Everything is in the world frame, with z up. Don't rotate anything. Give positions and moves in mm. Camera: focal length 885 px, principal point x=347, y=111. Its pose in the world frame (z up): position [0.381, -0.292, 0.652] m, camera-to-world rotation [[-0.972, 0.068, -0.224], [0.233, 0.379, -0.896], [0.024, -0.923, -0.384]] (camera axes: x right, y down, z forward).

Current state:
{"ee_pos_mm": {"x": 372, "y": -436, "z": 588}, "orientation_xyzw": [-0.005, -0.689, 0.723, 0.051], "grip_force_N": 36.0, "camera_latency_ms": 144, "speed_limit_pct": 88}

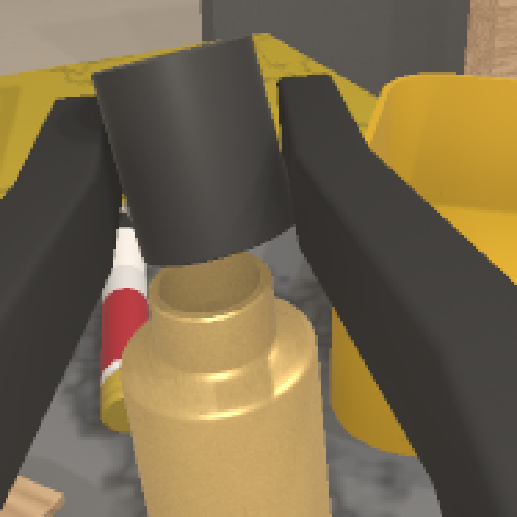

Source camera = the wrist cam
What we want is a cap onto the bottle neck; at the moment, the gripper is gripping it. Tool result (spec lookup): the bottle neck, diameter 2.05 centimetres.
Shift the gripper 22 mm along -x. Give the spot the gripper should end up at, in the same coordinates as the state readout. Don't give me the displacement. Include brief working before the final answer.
Now at {"x": 372, "y": -436, "z": 588}
Move by {"x": -22, "y": 0, "z": 0}
x: 372 - 22 = 350
y: -436 + 0 = -436
z: 588 + 0 = 588
Final answer: {"x": 350, "y": -436, "z": 588}
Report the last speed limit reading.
88%
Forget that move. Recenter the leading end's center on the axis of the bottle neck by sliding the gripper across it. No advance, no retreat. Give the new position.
{"x": 375, "y": -433, "z": 588}
